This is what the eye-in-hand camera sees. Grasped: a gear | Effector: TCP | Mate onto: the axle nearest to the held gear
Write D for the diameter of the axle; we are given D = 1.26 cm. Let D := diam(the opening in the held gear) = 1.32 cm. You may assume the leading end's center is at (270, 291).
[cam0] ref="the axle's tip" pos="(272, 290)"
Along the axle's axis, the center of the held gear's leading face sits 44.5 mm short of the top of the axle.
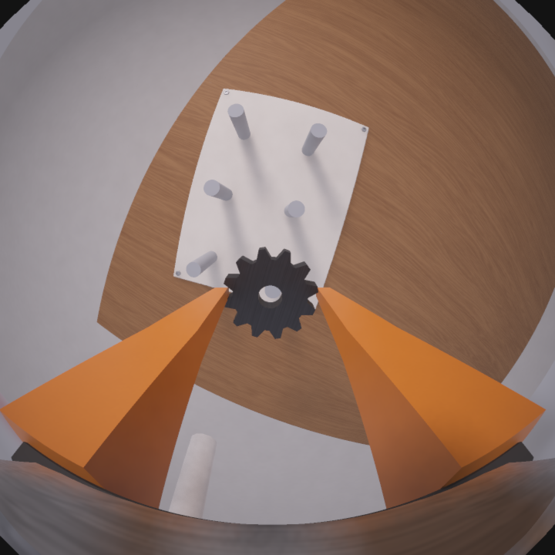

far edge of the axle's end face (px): (272, 298)
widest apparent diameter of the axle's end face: 16 px
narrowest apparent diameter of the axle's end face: 15 px
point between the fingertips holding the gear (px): (272, 291)
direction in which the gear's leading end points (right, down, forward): [0.00, -0.28, 0.96]
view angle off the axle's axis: 18°
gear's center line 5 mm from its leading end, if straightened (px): (270, 294)
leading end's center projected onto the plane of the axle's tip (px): (270, 273)
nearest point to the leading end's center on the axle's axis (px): (272, 314)

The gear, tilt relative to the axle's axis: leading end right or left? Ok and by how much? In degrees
0°

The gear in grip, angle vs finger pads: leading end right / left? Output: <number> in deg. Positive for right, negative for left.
0

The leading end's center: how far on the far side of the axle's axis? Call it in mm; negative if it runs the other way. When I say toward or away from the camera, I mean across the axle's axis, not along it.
-14

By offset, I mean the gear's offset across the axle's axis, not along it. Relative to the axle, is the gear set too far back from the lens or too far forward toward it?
Too far forward toward the lens, 14 mm.
